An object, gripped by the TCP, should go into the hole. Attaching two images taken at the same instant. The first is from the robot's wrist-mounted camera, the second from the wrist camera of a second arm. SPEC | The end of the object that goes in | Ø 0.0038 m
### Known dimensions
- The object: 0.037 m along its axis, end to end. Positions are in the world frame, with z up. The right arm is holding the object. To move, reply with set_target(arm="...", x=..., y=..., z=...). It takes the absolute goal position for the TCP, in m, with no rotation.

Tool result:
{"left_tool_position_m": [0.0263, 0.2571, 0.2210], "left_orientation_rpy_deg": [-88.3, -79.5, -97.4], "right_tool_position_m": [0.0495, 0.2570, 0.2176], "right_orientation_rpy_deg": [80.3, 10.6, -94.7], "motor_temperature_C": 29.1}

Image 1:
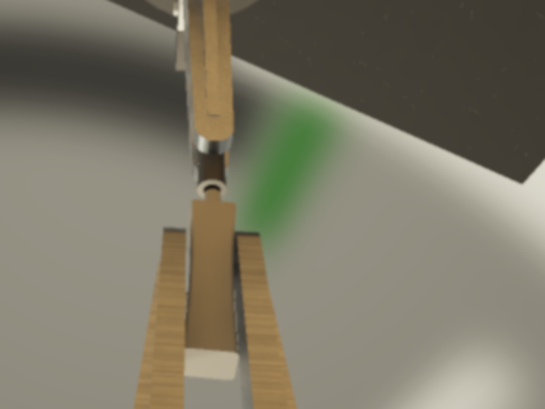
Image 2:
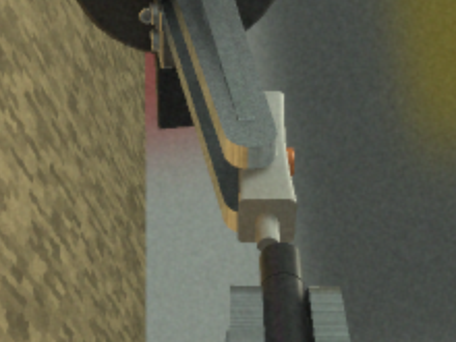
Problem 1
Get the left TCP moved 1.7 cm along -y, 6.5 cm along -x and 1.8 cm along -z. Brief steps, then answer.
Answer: Now at [0.0263, 0.2571, 0.2210]
Move by [-0.0650, -0.0170, -0.0180]
x: 0.0263 - 0.0650 = -0.0387
y: 0.2571 - 0.0170 = 0.2401
z: 0.2210 - 0.0180 = 0.2030
So: set_target(arm="left", x=-0.0387, y=0.2401, z=0.2030)
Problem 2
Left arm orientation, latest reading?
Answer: [-88.3, -79.5, -97.4]
